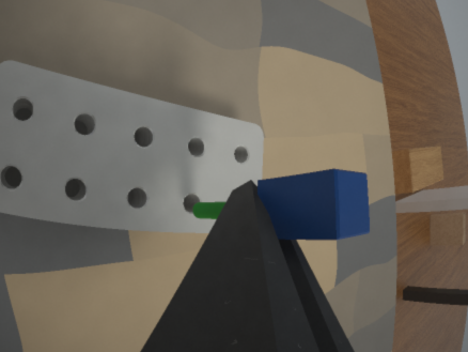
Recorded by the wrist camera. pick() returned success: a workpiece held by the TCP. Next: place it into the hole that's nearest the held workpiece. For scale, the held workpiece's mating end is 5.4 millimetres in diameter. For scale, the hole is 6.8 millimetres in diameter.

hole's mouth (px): (192, 203)
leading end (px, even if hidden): (198, 210)
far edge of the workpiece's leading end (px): (204, 211)
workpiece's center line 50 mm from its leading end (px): (327, 205)
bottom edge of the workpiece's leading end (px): (198, 216)
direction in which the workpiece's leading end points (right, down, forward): [-0.66, 0.28, 0.70]
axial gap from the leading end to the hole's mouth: 7.3 mm
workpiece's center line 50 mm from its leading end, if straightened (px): (319, 224)
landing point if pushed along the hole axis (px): (188, 208)

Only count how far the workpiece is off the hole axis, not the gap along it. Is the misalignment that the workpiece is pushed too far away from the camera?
No

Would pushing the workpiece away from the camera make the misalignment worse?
No

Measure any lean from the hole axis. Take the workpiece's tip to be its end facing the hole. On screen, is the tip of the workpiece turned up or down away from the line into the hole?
down

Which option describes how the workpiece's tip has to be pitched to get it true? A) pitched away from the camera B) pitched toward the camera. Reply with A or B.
A

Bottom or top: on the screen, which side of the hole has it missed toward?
bottom

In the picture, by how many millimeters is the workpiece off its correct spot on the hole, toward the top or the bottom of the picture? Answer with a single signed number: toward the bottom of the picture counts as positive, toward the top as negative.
+2.2 mm
